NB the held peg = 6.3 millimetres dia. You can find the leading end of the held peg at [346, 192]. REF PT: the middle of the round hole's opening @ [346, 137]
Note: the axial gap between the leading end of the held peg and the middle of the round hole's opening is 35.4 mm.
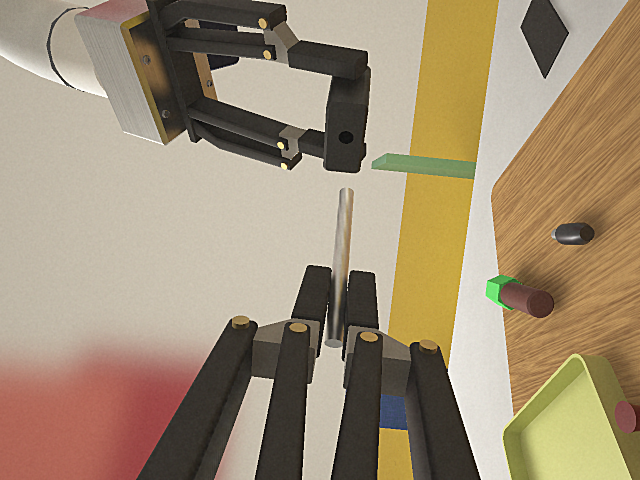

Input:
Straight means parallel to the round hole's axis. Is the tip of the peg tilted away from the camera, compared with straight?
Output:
No
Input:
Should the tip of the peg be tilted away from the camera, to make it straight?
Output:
Yes
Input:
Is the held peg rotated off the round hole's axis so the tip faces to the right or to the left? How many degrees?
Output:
left, 1°
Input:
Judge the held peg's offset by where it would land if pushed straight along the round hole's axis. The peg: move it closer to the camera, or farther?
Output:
Closer
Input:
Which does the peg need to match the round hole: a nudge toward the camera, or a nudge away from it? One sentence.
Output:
It needs a nudge toward the camera.
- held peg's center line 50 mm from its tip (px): [338, 291]
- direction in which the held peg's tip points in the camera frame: [0.10, -0.77, 0.63]
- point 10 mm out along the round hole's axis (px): [344, 150]
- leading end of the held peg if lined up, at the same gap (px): [339, 187]
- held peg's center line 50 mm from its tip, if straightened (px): [336, 288]
